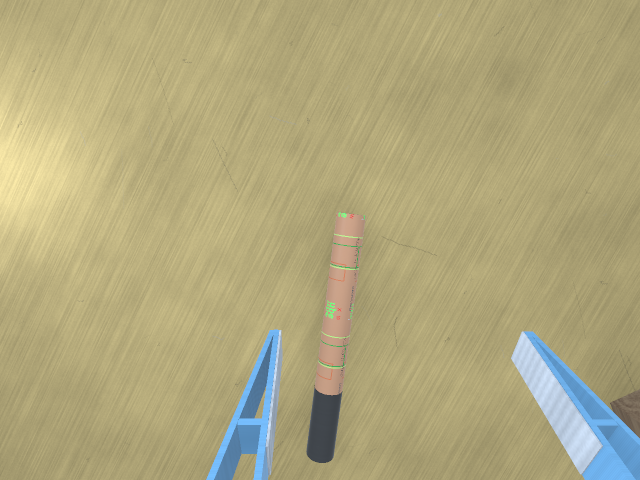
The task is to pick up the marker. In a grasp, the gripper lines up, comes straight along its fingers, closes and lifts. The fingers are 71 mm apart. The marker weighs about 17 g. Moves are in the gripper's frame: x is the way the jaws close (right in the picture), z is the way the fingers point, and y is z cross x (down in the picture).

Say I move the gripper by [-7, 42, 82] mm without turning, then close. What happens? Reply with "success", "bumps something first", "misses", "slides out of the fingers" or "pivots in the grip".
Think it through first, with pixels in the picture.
Open fingertips: [282, 286] and [410, 287]
Their height above the table: 8 mm
Way in: clear.
The fingers overlap it by 11 mm from their tips.
Width at the pads: 16 mm
Once gripped, the pads press on it about 10° from head-on.
Weight: about 17 g
Center of mass: [335, 337]
The pads can hold that.
Answer: success
